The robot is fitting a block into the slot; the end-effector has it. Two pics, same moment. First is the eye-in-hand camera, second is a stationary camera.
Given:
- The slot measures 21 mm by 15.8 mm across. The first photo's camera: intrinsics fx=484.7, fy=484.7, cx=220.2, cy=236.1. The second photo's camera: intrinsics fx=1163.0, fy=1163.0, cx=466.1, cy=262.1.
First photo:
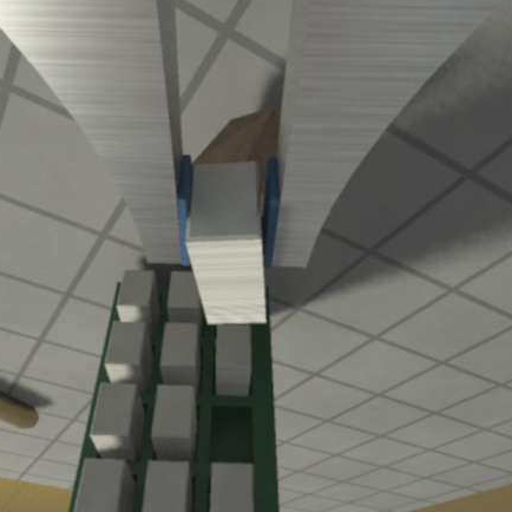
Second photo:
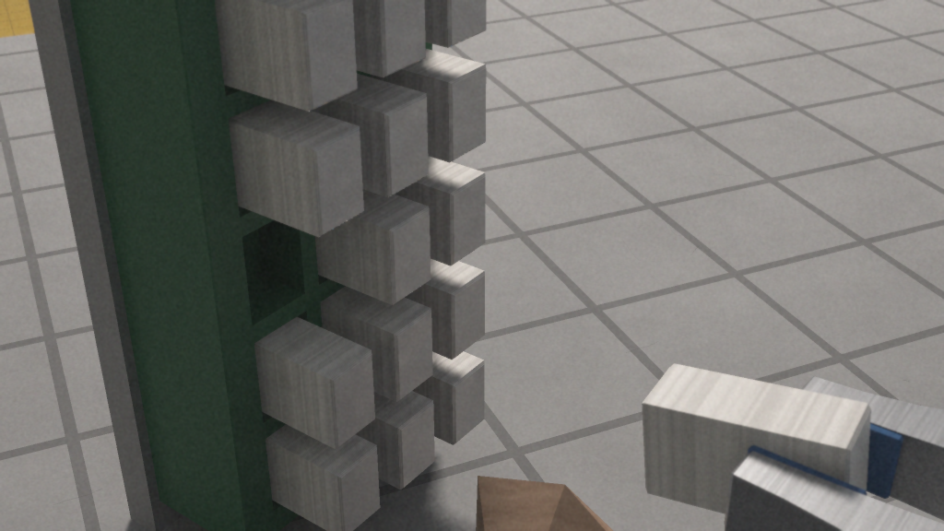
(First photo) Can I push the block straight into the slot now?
No. Swing the block's back end 6° right and 7° away from the camera, pivoting on its tip. Then push it straight in.
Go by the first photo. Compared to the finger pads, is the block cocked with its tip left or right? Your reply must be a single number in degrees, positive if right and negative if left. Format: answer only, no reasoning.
+6
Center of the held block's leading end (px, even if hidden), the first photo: (237,288)
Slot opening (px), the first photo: (231,434)
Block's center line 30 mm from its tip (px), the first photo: (225,209)
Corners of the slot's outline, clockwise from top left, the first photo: (211,405), (252,406), (253,464), (208,463)
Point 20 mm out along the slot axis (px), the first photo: (232,412)
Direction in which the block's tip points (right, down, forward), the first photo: [0.10, 0.58, 0.81]
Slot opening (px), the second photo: (274,266)
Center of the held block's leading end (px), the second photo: (657,427)
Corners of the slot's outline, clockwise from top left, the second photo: (241,237), (297,207), (305,293), (252,325)
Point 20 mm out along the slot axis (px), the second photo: (346,296)
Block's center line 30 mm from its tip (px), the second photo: (837,469)
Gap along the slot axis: 8.93 cm
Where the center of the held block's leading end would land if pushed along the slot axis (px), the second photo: (277,268)
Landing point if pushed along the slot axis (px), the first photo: (229,431)
